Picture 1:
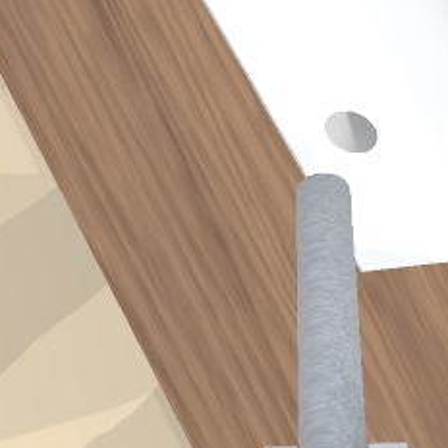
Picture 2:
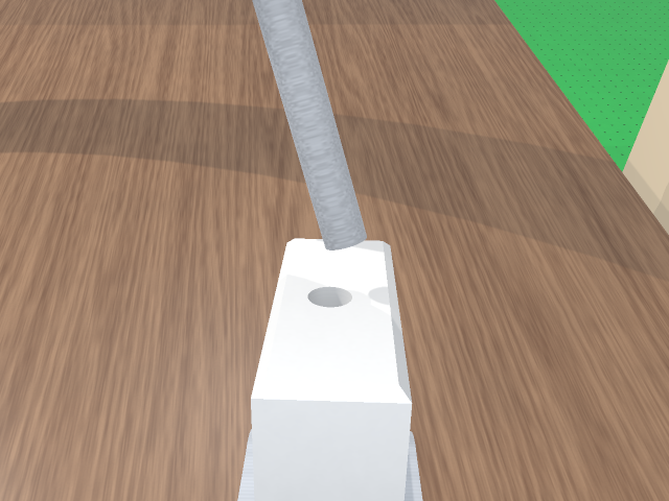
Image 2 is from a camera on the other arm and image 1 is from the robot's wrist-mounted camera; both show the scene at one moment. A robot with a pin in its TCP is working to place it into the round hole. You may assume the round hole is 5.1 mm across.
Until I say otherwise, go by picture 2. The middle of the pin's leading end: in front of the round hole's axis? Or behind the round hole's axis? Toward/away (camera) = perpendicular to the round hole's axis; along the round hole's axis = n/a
behind
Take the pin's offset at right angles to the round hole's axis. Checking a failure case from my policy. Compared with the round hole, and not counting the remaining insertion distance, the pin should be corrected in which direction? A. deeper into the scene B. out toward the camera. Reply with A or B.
B
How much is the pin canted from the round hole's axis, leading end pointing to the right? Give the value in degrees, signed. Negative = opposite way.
+17
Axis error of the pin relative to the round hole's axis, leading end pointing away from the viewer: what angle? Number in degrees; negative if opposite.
-7
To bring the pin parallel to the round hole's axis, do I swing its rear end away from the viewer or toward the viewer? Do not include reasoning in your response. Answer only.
toward
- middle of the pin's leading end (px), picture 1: (323, 192)
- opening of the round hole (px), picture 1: (351, 132)
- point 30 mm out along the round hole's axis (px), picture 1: (240, 391)
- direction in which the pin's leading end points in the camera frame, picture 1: [-0.02, -0.61, 0.79]
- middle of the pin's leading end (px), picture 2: (346, 242)
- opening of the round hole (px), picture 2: (330, 296)
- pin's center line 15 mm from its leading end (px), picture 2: (309, 112)
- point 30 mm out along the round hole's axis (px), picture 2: (335, 20)
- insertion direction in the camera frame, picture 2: [-0.02, 0.92, 0.40]
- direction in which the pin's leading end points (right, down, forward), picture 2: [0.27, 0.93, 0.27]
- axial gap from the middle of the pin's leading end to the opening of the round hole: 6.2 mm
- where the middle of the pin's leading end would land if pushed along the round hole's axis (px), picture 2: (344, 290)
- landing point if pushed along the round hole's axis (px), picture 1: (342, 148)
